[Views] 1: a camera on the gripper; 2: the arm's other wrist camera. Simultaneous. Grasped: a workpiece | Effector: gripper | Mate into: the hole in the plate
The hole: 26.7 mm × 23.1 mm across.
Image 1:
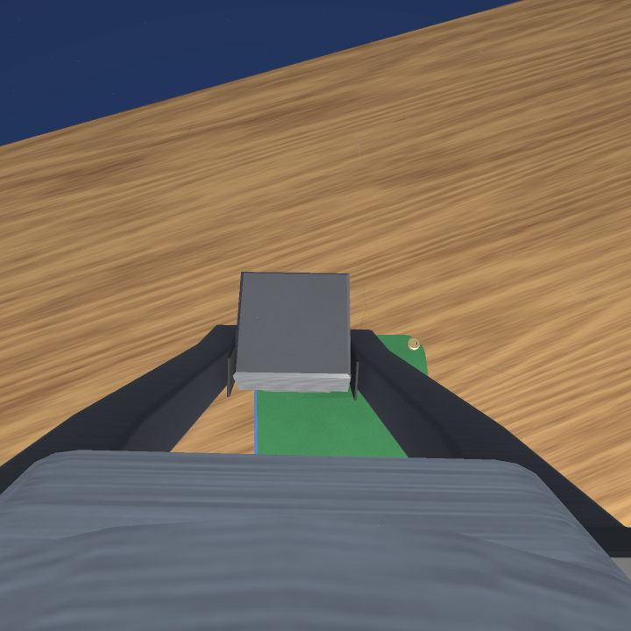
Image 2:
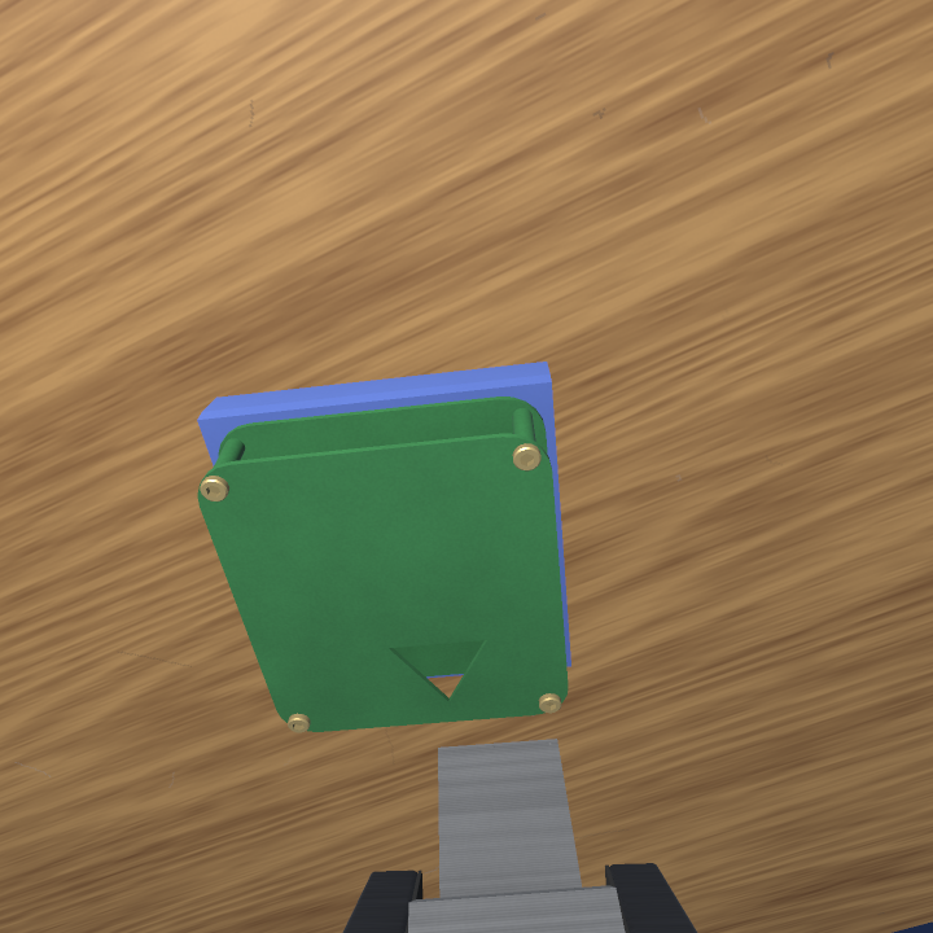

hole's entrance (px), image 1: [327, 382]
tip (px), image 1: [298, 373]
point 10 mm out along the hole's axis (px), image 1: [329, 376]
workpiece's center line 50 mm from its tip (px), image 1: [294, 327]
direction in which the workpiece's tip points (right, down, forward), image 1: [0.00, 0.40, 0.92]
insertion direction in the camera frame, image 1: [-0.05, 0.40, 0.92]
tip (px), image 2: [498, 765]
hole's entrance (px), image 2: [441, 664]
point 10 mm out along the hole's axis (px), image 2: [440, 693]
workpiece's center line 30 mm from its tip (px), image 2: [510, 899]
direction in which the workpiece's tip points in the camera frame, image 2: [-0.04, -0.54, 0.84]
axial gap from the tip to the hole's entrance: 38.2 mm
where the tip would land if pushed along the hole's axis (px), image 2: [494, 641]
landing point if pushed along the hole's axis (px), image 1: [296, 397]
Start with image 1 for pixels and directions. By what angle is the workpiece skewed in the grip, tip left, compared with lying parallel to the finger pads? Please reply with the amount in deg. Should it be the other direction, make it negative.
-3
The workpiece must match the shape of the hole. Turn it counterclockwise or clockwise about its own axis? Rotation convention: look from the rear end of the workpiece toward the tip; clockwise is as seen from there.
counterclockwise
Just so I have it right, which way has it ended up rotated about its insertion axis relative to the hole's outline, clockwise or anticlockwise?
Clockwise
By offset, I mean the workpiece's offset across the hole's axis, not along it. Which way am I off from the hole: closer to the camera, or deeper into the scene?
Closer to the camera.
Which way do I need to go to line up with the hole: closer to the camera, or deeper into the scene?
Deeper into the scene.
